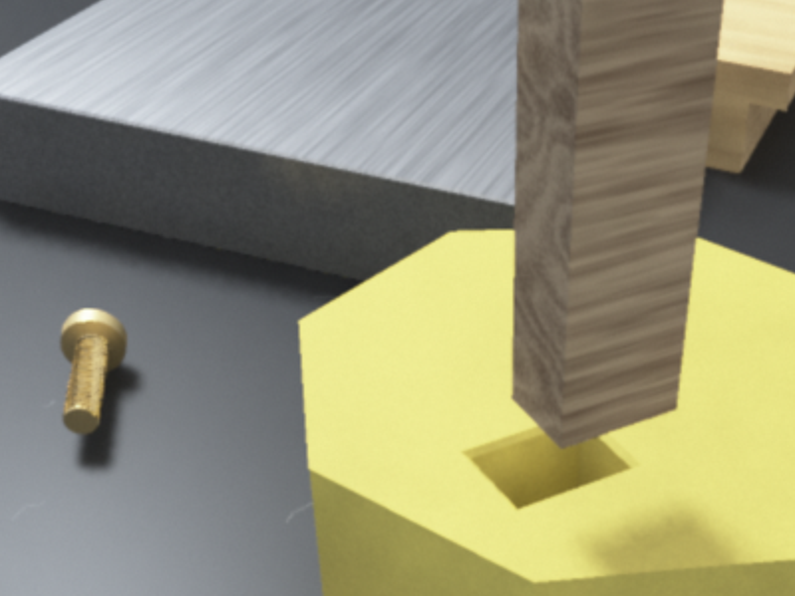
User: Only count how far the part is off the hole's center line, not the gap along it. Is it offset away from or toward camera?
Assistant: Toward
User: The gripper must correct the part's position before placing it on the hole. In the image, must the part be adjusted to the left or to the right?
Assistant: To the left
